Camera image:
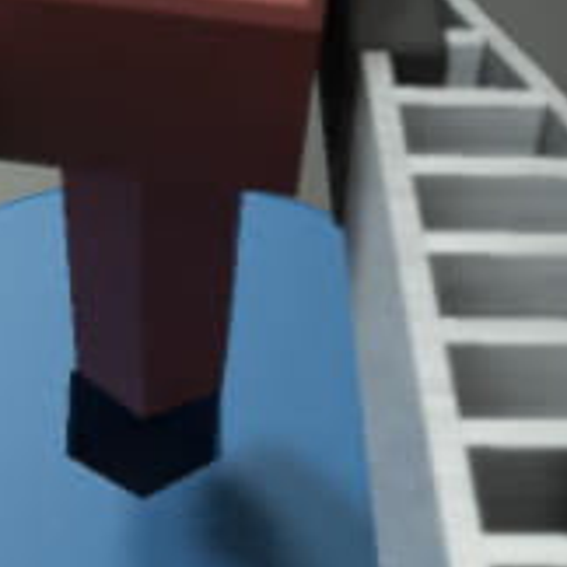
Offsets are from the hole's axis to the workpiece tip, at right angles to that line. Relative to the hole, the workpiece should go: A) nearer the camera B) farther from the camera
B

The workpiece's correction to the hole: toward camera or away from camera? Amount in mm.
Away from camera, 0.7 mm.

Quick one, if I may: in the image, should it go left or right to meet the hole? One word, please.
left

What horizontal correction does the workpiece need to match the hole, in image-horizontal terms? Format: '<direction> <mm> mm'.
left 0.9 mm

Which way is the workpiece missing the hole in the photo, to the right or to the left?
It's missing it to the right.

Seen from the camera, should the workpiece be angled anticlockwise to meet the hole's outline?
Yes

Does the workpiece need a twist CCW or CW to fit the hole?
It needs a 7° twist CCW.
